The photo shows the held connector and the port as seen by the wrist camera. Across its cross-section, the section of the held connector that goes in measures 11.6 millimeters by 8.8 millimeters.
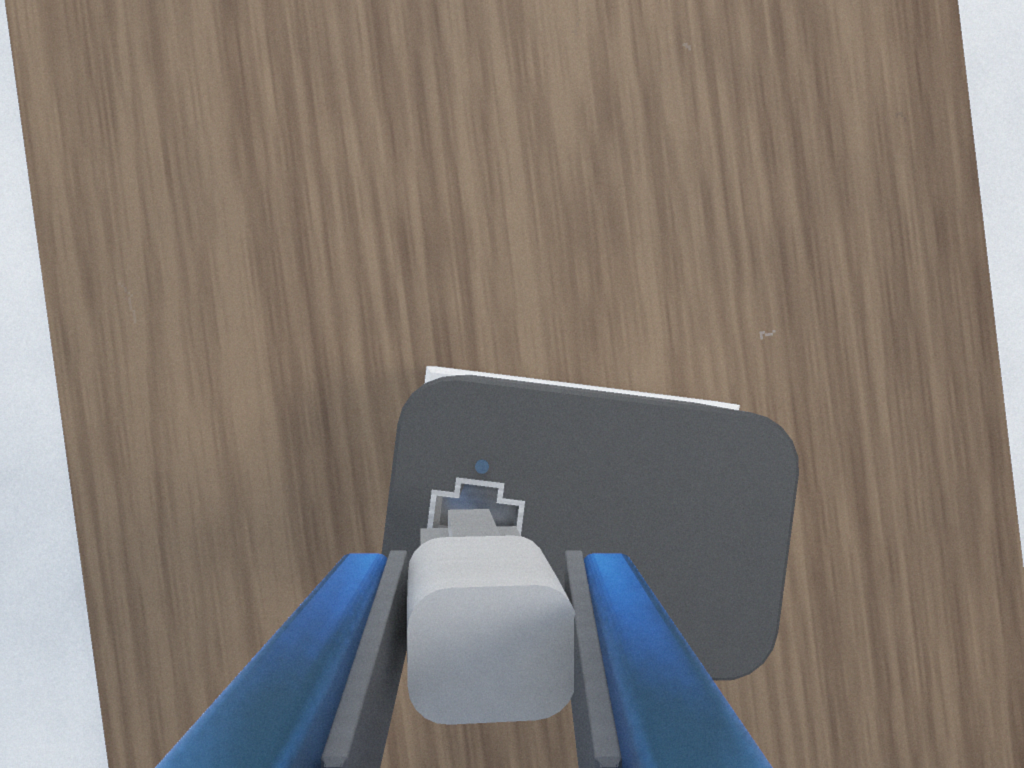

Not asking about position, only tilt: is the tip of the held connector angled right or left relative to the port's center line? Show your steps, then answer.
Tip at (468, 553)
30 mm back along its center line: (490, 642)
If it were straight, that would be at (450, 629)
The difference has a component of 39.0 px right
At about 11.57 px/mm, that's 39.0 / 11.57 = 3.4 mm
Its tail end leans asin(3.4 / 30) = 7° that way, so its tip points left
Answer: Left

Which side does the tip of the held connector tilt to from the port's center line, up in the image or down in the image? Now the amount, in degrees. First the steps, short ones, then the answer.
Tip at (468, 553)
30 mm back along its center line: (490, 642)
If it were straight, that would be at (450, 629)
The difference has a component of 13.6 px down in the image
At about 11.5 px/mm, that's 13.6 / 11.5 = 1.2 mm
Its tail end leans asin(1.2 / 30) = 2° that way, so its tip points up in the image
Answer: 2 deg up

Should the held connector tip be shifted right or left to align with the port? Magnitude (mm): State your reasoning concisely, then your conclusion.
Tip at (468, 553), port at (474, 524)
Gap along the axis ≈ 19.7 mm
Pushed straight in, it lands at (475, 523)
Its miss has a component of 0.2 px right
Scale that way ≈ 6.88 px/mm
Offset = 0.2 / 6.88 = 0.0 mm
Answer: 0.0 mm

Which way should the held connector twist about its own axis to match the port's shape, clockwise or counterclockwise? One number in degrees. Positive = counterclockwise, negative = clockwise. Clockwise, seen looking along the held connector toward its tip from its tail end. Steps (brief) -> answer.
Across its tip, its midline runs from (420, 554) to (515, 552)
Matched to the port, that would run from (420, 549) to (515, 558)
So it's rolled about 7° counterclockwise
Answer: -7
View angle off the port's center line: 11 deg
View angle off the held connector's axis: 15 deg
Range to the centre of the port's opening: 12.4 cm
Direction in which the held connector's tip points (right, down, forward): [-0.11, -0.06, 0.99]
